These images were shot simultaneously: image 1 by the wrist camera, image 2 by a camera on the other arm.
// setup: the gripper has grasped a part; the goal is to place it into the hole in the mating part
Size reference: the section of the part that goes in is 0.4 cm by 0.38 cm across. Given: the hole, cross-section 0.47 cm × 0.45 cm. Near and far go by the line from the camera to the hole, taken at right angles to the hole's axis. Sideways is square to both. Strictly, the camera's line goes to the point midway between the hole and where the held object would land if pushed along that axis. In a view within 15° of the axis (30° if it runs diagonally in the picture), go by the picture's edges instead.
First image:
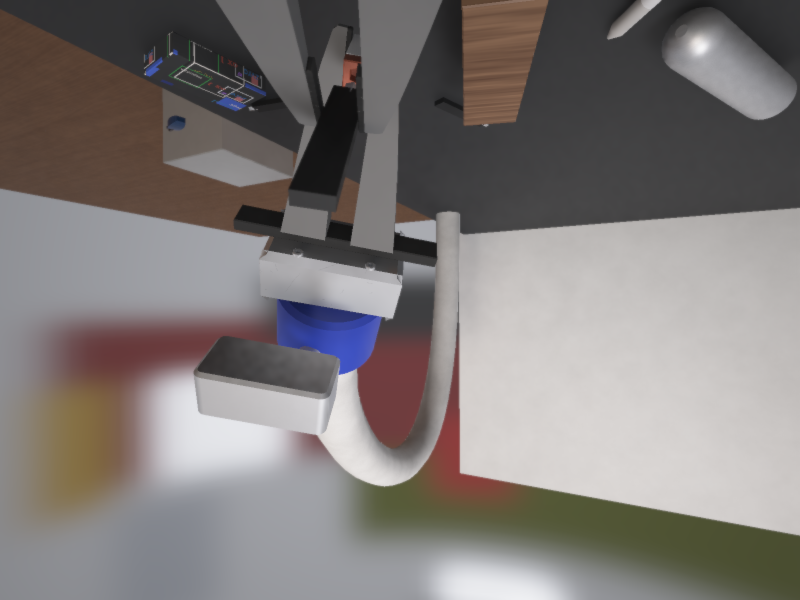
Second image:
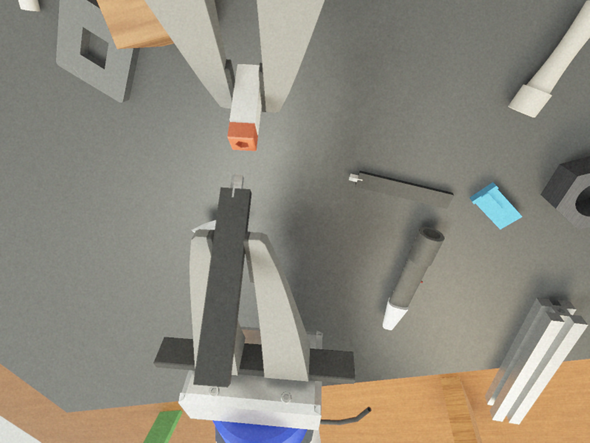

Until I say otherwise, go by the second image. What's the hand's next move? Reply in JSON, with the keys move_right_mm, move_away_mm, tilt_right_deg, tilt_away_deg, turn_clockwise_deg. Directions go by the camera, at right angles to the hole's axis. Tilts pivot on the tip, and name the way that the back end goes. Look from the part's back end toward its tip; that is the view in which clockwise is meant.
{"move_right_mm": 0.1, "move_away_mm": -0.2, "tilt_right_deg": 0, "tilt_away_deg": 0, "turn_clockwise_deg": 0}

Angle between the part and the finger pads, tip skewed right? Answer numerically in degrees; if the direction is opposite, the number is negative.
0
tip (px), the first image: [351, 88]
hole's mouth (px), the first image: [355, 75]
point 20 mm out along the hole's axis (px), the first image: [347, 100]
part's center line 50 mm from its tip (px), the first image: [322, 171]
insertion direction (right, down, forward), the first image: [0.05, -0.73, 0.68]
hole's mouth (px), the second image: [242, 144]
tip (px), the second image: [238, 176]
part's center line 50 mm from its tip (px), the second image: [217, 339]
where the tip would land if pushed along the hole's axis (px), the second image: [242, 145]
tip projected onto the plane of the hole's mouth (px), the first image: [356, 75]
